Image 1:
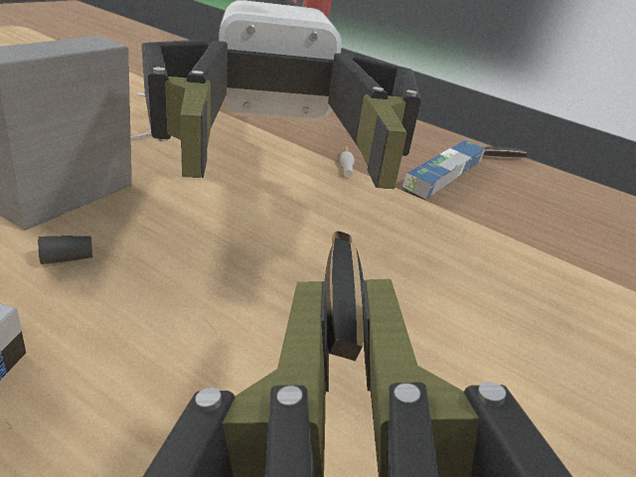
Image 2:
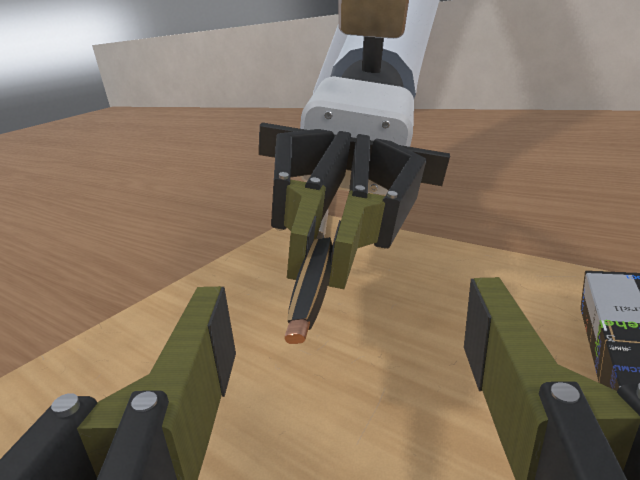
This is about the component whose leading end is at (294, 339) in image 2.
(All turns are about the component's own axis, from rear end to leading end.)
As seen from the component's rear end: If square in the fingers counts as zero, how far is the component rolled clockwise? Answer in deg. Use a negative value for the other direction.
22
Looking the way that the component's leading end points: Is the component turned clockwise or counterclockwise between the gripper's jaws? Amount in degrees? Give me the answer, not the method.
clockwise, 22°
